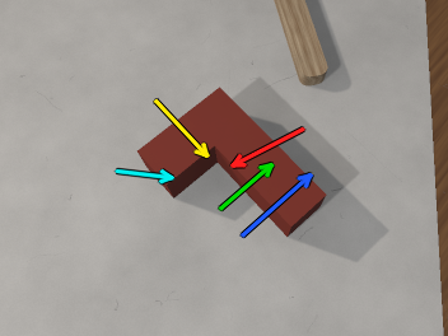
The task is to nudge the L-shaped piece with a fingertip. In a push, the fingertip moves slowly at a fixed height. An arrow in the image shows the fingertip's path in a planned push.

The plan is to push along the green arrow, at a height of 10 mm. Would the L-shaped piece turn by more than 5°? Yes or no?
Yes
